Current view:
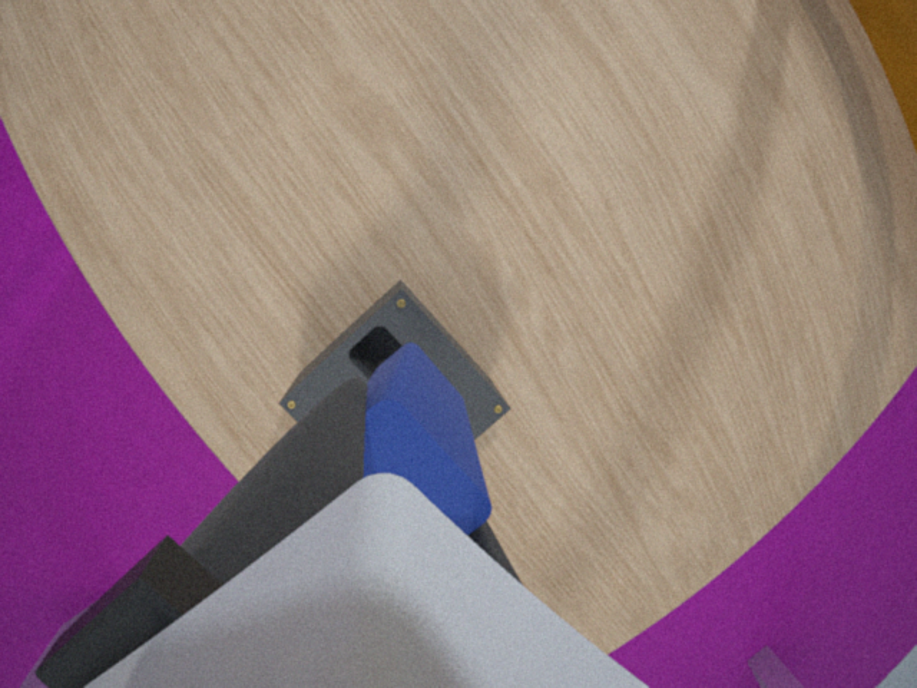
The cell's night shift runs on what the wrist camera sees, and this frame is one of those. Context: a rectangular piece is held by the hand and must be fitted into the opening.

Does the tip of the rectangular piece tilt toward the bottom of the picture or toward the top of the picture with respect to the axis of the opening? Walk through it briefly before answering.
Tip at (419, 388)
50 mm back along its center line: (416, 417)
If it were straight, that would be at (426, 428)
The difference has a component of 11.4 px toward the top of the picture
At about 2.51 px/mm, that's 11.4 / 2.51 = 4.5 mm
Its tail end leans asin(4.5 / 50) = 5° that way, so its tip points toward the bottom of the picture
=> down
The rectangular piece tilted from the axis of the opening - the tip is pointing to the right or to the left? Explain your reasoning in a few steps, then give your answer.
Tip at (419, 388)
50 mm back along its center line: (416, 417)
If it were straight, that would be at (426, 428)
The difference has a component of 10.3 px to the left
At about 2.7 px/mm, that's 10.3 / 2.7 = 3.8 mm
Its tail end leans asin(3.8 / 50) = 4° that way, so its tip points to the right
=> right
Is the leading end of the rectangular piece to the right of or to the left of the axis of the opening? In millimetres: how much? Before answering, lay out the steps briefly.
Tip at (419, 388), opening at (388, 366)
Gap along the axis ≈ 36.7 mm
Pushed straight in, it lands at (416, 368)
Its miss has a component of 27.5 px to the right
Scale that way ≈ 1.85 px/mm
Offset = 27.5 / 1.85 = 14.9 mm
=> right, 14.9 mm
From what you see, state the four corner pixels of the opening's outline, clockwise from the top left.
(344, 354), (380, 321), (432, 377), (397, 408)
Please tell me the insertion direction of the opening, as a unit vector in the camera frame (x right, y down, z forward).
[-0.13, -0.19, 0.97]
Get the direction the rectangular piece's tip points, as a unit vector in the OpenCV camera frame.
[-0.05, -0.10, 0.99]
